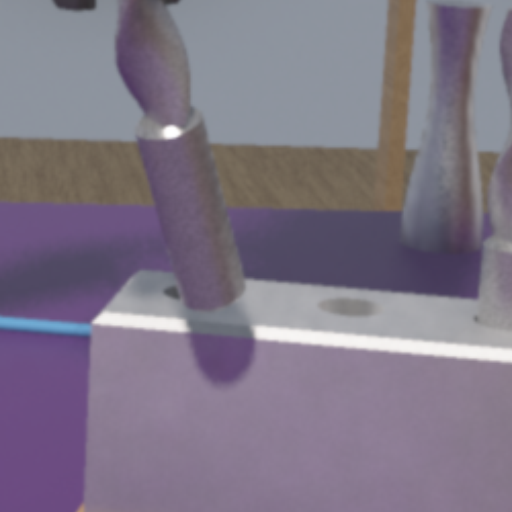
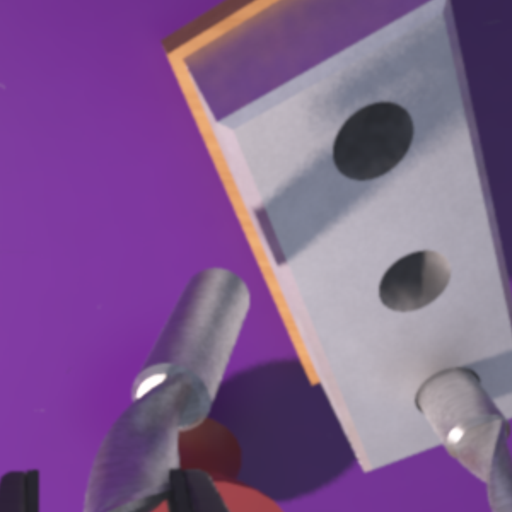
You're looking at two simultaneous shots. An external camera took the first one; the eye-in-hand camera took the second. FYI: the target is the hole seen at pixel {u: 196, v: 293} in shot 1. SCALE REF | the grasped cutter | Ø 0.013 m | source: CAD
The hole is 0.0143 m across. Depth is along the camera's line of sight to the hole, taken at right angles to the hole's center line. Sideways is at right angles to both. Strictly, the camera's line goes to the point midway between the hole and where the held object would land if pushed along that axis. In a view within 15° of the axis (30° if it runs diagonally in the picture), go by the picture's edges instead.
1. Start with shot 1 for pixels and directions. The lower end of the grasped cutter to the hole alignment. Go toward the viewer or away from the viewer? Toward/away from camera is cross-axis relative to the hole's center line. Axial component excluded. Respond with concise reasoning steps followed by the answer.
Shot 1: leading end at (214, 297), hole at (196, 293)
Shot 2: leading end at (217, 296), hole at (372, 142)
Let g be the gap along the axis, d the offset away from shot 1's camera, and s the offset to the right in shot 1
s ≈ 3.8 mm
In shot 1 it looks -0.7 mm out along the axis: 0.97 g + 0.26 d = -0.7
In shot 2 it looks -37.0 mm across the axis (right is positive): 0.98 d - 0.19 s = -37.0
Solving: g = 9.2 mm, d = -37.0 mm
Final answer: Away
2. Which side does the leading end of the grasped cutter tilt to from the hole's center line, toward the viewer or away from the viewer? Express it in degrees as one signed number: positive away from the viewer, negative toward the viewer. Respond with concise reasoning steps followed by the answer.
If it were straight, the grasped cutter would be seen about 75° from end-on
It's seen about 60° from end-on
Its tail end leans 75 - 60 = 15° toward the viewer, so its leading end points away from the viewer
Final answer: +15
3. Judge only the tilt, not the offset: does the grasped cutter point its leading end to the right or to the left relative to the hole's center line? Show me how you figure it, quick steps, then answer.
Leading end at (214, 297)
50 mm back along its center line: (153, 66)
If it were straight, that would be at (229, 41)
The difference has a component of 73.0 px to the left
At about 5.42 px/mm, that's 73.0 / 5.42 = 13.5 mm
Its tail end leans asin(13.5 / 50) = 16° that way, so its leading end points to the right
Final answer: Right
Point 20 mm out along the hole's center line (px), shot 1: (201, 202)
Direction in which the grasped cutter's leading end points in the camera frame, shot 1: [0.19, 0.87, 0.45]
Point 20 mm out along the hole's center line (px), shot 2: (413, 185)
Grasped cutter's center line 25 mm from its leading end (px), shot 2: (188, 358)
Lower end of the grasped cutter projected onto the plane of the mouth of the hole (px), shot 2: (208, 274)
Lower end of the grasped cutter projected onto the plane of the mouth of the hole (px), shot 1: (212, 343)
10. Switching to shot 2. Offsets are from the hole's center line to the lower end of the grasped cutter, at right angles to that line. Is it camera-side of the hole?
No.
